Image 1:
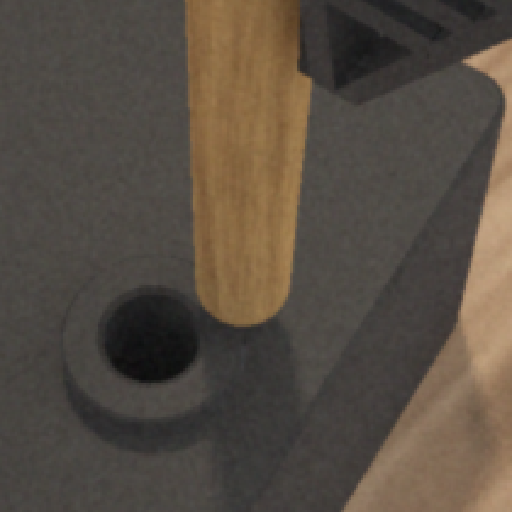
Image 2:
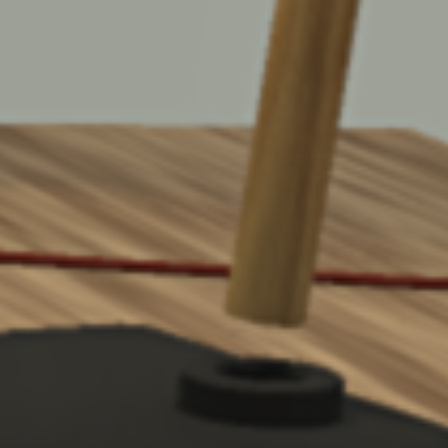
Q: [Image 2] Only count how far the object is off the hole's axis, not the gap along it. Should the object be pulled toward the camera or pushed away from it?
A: pulled
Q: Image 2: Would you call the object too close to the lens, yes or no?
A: No
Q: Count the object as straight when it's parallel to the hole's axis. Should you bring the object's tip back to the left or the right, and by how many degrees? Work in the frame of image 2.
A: The right, 5°
